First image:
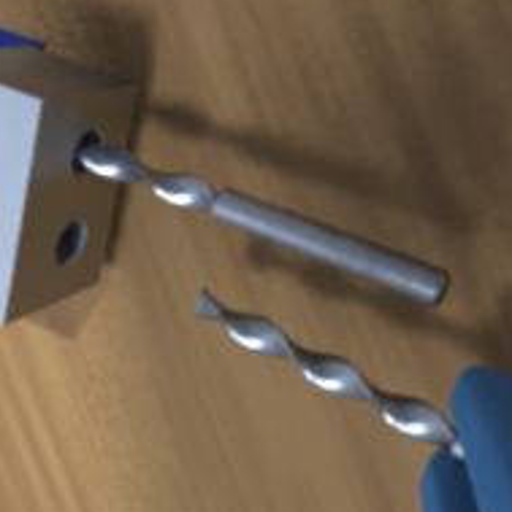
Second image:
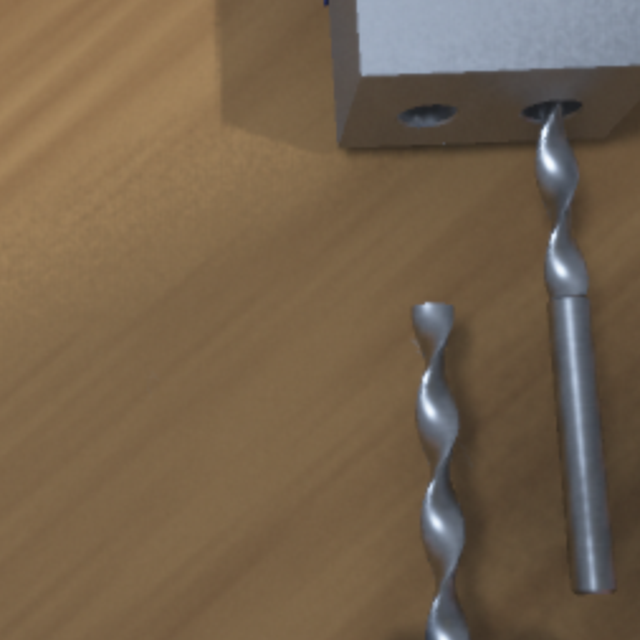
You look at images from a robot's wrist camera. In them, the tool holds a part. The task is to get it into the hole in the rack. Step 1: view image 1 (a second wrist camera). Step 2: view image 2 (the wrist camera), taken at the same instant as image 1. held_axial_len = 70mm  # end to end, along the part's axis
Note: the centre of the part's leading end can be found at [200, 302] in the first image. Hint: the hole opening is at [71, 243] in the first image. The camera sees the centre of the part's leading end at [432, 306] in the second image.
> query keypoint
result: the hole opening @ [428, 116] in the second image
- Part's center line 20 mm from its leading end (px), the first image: [326, 369]
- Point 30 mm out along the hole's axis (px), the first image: [257, 323]
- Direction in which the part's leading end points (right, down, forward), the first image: [-0.82, -0.37, 0.44]
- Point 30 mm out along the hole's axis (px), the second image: [447, 386]
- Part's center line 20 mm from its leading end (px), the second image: [441, 490]
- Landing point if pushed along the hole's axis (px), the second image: [418, 119]
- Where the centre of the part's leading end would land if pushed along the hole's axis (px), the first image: [73, 247]
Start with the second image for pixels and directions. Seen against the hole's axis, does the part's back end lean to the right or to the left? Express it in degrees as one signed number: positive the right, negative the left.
-1
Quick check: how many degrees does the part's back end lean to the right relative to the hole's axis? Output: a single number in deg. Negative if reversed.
-1
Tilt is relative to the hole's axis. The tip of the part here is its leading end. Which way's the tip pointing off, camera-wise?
Away from the camera.
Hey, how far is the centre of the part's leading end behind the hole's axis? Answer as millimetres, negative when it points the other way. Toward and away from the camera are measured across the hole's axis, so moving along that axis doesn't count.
0.7
